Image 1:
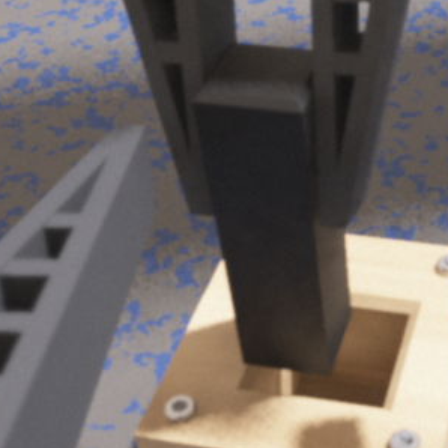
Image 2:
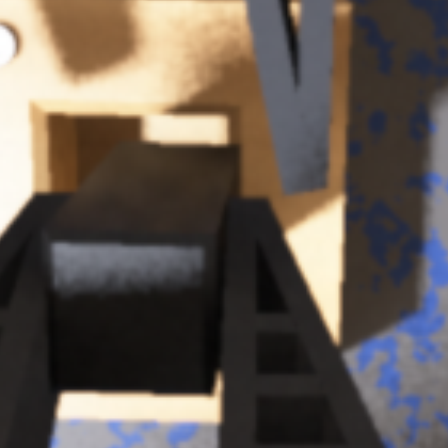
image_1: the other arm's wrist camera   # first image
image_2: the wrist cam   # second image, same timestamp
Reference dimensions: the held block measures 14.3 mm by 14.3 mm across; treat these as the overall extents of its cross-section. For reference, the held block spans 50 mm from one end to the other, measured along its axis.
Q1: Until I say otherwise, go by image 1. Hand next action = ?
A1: Shift the held block 5.4 mm to the right. Then push it straight in.
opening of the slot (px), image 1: (333, 343)
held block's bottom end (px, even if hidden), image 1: (299, 342)
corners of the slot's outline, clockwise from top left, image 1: (288, 290), (410, 306), (383, 402), (250, 382)
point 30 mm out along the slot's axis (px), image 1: (318, 197)
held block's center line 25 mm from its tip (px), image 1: (283, 223)
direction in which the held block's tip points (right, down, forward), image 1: [0.01, 0.72, 0.69]
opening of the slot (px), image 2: (136, 207)
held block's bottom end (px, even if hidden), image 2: (182, 201)
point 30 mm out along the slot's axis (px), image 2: (100, 268)
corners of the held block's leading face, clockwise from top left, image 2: (129, 147), (234, 151), (232, 253), (131, 250)
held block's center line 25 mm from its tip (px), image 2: (160, 248)
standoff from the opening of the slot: 0.1 mm
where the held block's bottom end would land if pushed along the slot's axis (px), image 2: (182, 201)
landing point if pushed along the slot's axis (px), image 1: (299, 343)
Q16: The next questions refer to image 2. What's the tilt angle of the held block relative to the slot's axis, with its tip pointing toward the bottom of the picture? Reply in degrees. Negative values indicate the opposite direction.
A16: 0
